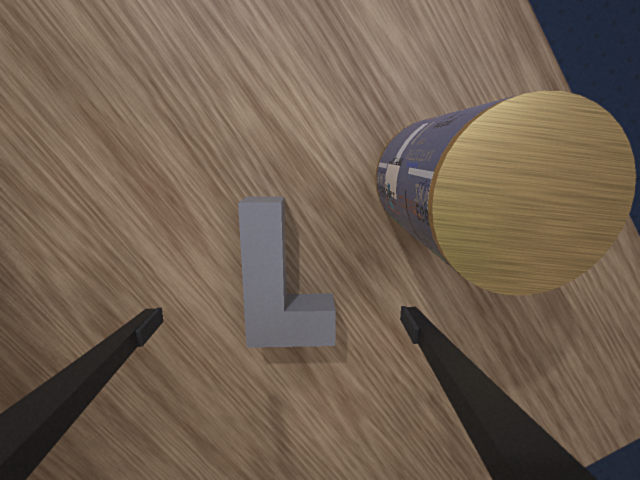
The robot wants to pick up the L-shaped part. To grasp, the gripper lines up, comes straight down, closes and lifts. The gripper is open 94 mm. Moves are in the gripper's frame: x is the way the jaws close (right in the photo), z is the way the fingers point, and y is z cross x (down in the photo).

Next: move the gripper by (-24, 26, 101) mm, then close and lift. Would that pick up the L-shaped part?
Yes

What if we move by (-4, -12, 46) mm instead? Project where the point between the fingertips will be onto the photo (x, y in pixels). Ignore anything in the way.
(280, 251)

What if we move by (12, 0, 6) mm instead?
(313, 306)
